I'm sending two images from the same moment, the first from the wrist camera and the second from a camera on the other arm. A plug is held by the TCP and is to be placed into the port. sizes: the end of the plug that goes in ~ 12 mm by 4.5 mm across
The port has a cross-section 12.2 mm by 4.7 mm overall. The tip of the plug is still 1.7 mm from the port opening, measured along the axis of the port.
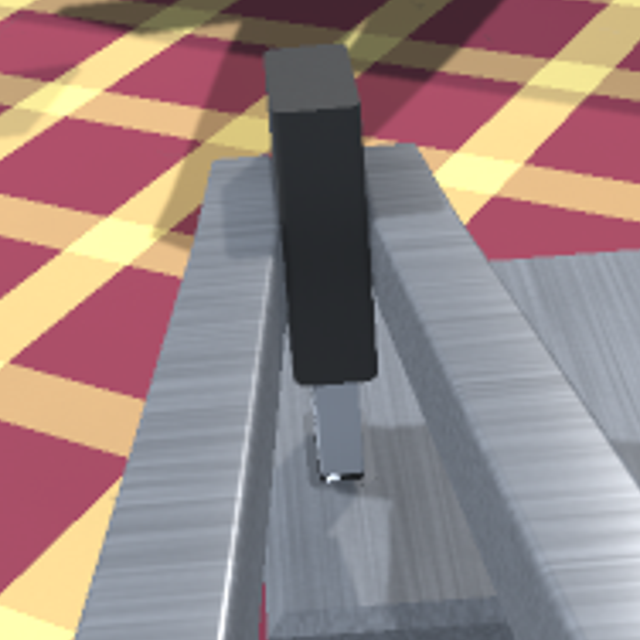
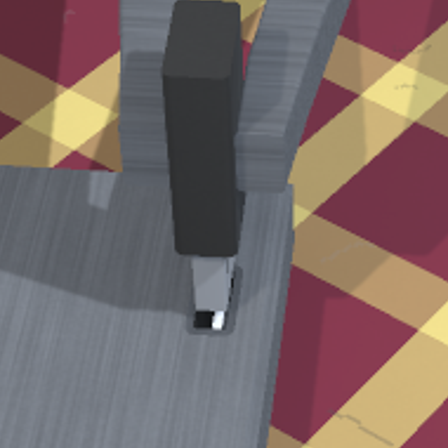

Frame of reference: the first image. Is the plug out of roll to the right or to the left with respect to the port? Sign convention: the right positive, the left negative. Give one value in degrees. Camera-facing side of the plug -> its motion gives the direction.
+1.0

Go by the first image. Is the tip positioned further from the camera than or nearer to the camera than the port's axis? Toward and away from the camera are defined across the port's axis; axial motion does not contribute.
Nearer
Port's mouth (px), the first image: (338, 447)
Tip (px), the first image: (338, 442)
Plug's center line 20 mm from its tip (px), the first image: (325, 277)
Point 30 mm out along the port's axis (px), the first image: (319, 198)
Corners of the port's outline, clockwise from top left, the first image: (313, 417), (355, 413), (365, 479), (320, 482)
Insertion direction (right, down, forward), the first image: [0.09, 0.93, 0.35]
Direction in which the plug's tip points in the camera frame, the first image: [0.09, 0.93, 0.35]
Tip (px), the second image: (215, 282)
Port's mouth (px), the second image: (214, 299)
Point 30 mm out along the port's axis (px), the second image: (204, 134)
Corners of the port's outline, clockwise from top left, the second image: (203, 268), (235, 270), (225, 330), (192, 328)
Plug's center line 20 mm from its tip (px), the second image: (209, 174)
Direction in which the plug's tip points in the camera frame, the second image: [-0.04, 0.65, 0.76]
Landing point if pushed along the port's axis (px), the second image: (216, 291)
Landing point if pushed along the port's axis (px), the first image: (339, 456)
